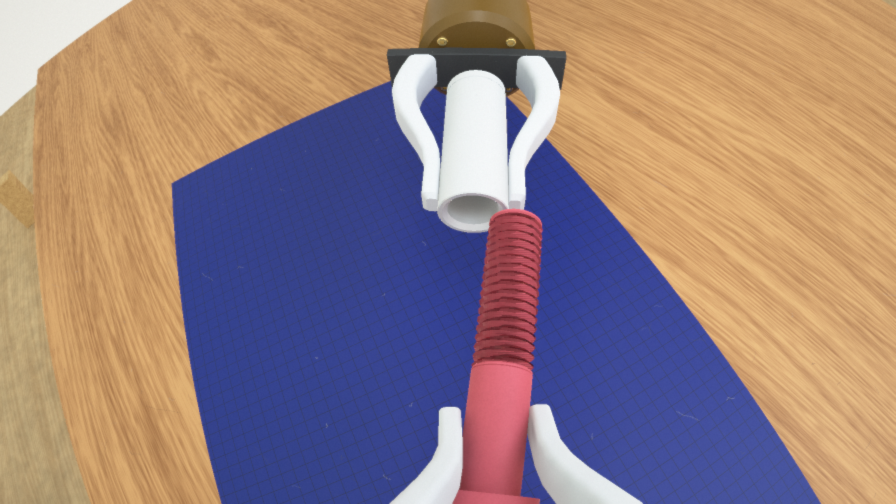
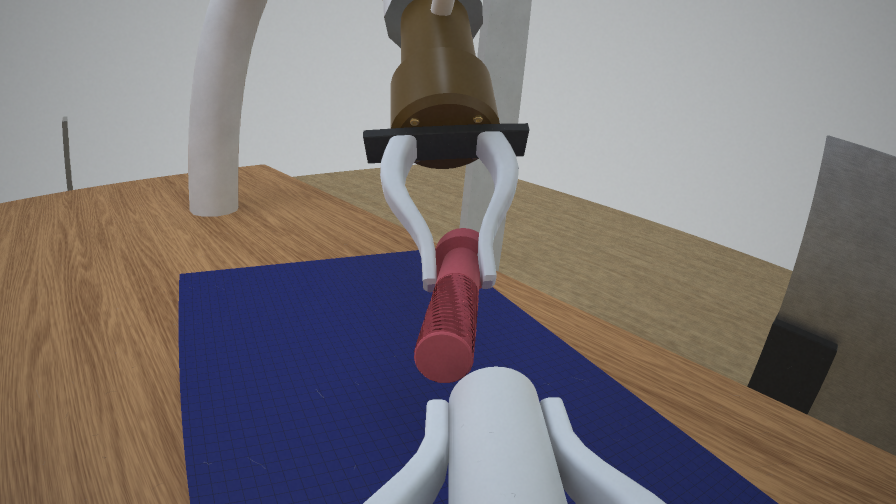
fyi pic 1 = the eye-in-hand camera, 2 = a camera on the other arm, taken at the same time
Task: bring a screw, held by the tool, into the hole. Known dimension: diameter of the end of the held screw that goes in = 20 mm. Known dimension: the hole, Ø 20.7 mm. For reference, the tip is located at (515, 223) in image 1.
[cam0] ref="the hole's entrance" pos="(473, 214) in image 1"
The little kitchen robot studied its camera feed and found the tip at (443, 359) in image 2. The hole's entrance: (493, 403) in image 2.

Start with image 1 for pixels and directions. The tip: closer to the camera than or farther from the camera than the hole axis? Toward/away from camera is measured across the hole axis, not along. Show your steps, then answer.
Image 1: tip at (515, 223), hole at (473, 214)
Image 2: tip at (443, 359), hole at (493, 403)
Let g be the gap along the axis, d the offset away from image 1's camera, and s the offset to the right in image 1
s ≈ 16.2 mm
In image 1 it looks 2.8 mm out along the axis: 0.82 g + 0.57 d - 0.03 s = 2.8
In image 2 it looks 16.6 mm out along the axis: 0.58 g - 0.8 d + 0.16 s = 16.6
Solving: g = 10.8 mm, d = -9.7 mm
Answer: Closer

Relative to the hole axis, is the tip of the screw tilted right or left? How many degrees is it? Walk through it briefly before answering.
Tip at (515, 223)
50 mm back along its center line: (503, 354)
If it were straight, that would be at (517, 354)
The difference has a component of 14.0 px left
At about 3.13 px/mm, that's 14.0 / 3.13 = 4.5 mm
Its tail end leans asin(4.5 / 50) = 5° that way, so its tip points right
Answer: 5° right
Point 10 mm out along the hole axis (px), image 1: (472, 235)
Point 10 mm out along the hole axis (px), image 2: (490, 386)
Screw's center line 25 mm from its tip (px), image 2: (449, 326)
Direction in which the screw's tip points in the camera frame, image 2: [-0.09, 0.29, -0.95]
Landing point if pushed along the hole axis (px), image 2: (442, 376)
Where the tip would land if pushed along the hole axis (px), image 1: (515, 199)

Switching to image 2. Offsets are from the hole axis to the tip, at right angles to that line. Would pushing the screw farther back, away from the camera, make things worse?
No

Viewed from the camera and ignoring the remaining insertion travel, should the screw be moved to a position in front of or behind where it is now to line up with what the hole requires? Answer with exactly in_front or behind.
behind

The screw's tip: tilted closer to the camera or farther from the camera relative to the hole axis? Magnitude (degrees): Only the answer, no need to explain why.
1° closer
